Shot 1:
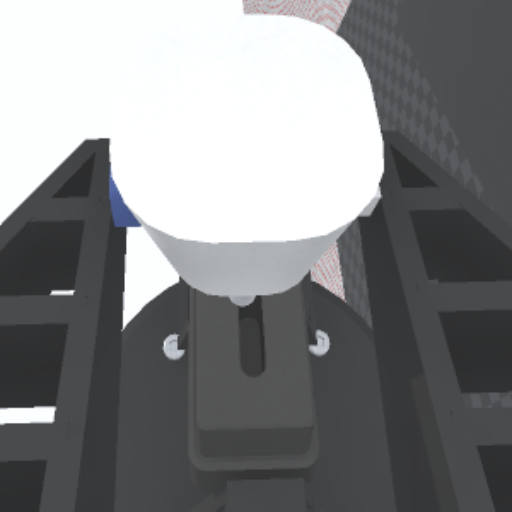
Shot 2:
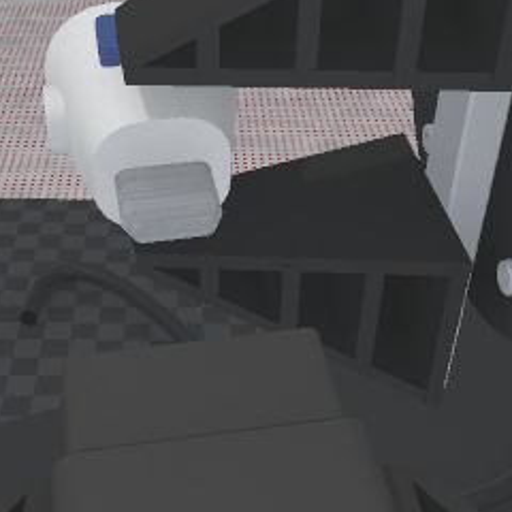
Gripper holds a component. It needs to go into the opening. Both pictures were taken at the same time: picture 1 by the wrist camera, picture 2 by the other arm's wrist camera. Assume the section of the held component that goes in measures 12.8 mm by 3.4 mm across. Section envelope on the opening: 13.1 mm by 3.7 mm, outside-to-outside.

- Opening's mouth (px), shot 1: (251, 329)
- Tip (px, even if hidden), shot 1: (240, 265)
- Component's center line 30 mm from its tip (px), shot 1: (244, 130)
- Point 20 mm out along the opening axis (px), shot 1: (255, 266)
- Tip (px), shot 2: (174, 230)
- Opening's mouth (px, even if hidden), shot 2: (191, 392)
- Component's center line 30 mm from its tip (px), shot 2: (145, 95)
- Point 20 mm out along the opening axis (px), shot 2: (167, 262)
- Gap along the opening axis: 23.2 mm
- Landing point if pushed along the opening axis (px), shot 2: (204, 377)
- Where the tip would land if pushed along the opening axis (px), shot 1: (237, 339)
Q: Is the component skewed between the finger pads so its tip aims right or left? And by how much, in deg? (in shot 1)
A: Left, 0.6 deg
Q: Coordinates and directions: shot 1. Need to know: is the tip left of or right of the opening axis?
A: Left
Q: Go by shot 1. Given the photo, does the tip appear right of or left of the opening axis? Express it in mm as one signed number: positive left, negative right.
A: 2.0
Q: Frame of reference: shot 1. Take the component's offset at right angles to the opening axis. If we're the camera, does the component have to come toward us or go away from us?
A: away from us
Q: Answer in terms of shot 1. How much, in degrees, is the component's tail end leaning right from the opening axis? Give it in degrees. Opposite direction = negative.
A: 0.0
